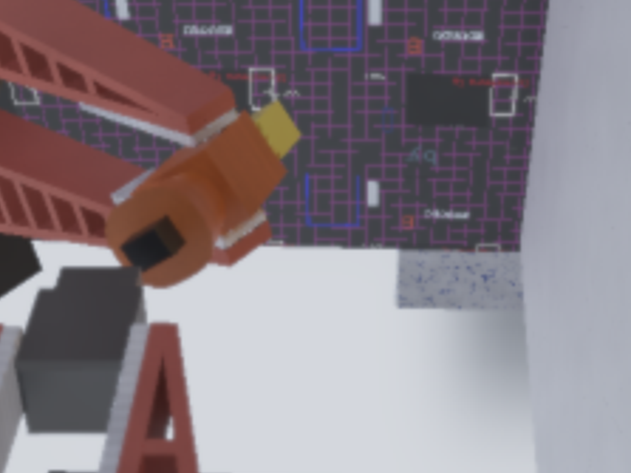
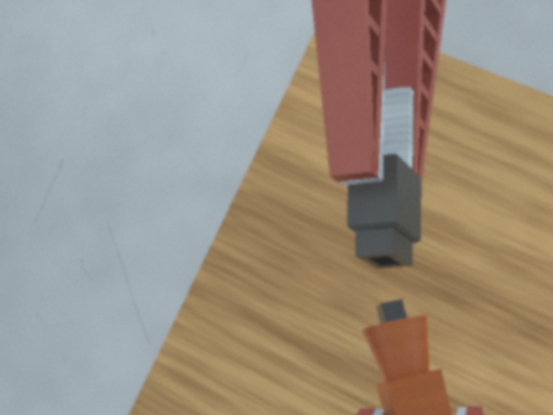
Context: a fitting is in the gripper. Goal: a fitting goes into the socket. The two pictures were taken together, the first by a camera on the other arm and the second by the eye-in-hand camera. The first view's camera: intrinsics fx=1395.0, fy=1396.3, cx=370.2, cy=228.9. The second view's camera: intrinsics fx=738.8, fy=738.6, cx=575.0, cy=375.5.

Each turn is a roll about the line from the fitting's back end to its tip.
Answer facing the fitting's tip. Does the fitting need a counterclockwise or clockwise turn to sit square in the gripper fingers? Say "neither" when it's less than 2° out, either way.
clockwise

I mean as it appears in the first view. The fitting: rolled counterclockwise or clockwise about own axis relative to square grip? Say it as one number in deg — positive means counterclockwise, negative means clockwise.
25

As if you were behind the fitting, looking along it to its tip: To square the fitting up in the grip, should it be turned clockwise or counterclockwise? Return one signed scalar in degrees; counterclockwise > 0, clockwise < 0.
25

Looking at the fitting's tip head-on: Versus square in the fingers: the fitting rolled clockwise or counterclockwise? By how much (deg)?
25° counterclockwise
